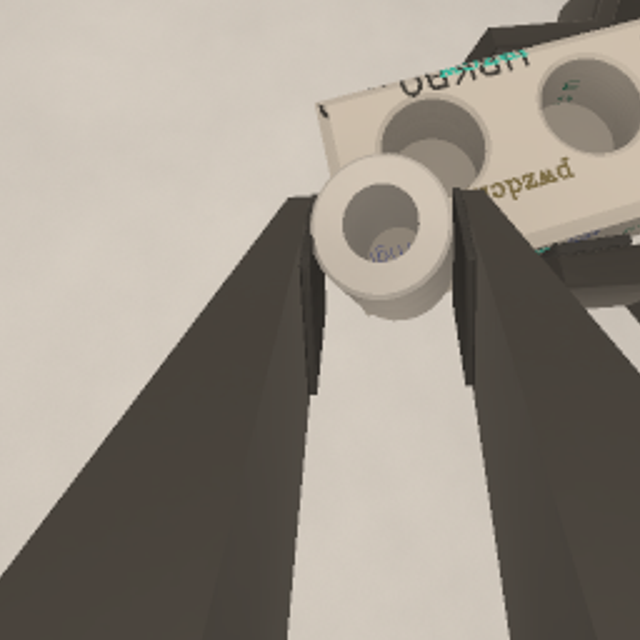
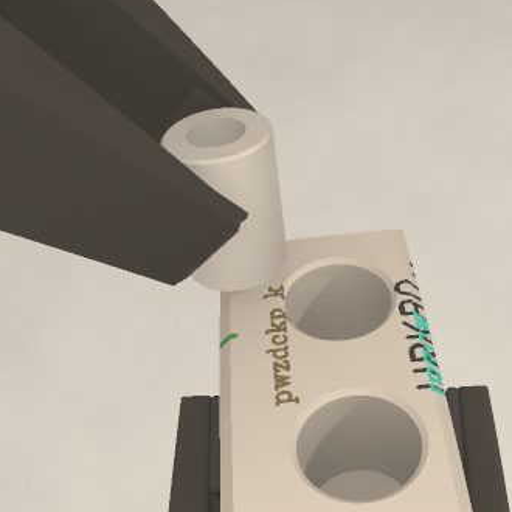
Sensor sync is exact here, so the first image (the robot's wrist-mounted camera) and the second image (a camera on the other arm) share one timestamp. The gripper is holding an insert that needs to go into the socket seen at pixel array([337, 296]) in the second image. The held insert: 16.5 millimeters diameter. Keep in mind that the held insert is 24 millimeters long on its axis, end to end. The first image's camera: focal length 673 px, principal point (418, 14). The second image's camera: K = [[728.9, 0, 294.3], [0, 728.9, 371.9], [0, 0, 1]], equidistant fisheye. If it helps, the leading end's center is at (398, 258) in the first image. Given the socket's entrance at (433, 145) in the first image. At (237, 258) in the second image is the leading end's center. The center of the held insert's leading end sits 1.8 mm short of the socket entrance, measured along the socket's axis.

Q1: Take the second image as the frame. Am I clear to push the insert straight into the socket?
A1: No. Tilt the insert's back end 3° closer to the camera, pivoting on its leading end. Move the insert 15.1 mm right and 10.2 mm closer to the camera. Then push it straight in.
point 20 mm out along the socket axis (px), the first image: (434, 97)
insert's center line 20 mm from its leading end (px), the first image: (384, 228)
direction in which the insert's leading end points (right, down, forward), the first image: [0.06, 0.49, 0.87]
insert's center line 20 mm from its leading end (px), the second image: (219, 154)
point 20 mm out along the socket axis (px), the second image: (330, 194)
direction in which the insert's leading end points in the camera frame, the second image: [0.08, 0.67, 0.74]
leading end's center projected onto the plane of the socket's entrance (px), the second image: (238, 266)
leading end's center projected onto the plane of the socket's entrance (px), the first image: (398, 260)
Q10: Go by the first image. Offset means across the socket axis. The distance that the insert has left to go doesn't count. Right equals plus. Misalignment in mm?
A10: -5.2 mm
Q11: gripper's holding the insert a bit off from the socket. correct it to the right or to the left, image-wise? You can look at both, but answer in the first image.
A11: to the right
